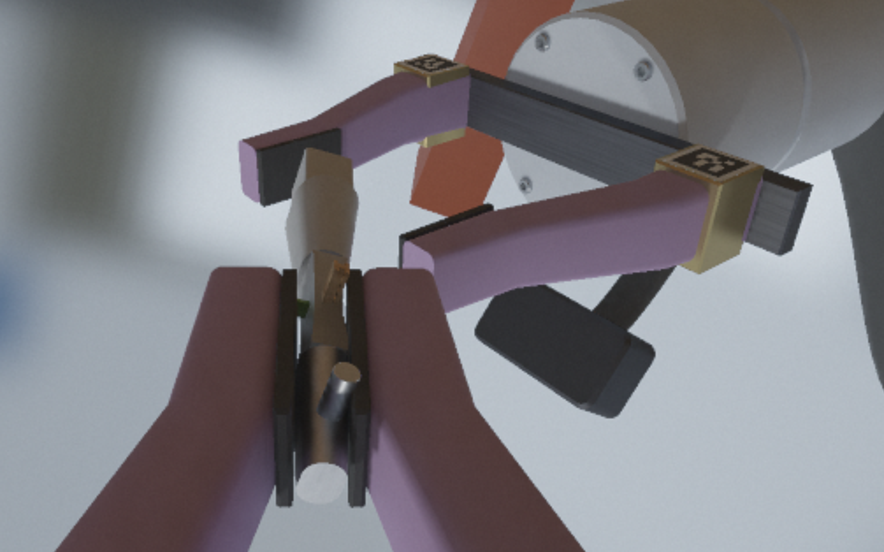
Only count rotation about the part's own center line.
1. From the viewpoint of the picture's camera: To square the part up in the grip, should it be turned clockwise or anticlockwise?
anticlockwise
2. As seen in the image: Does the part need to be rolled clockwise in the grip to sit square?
no
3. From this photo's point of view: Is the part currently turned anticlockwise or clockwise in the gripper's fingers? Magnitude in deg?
16 degrees clockwise
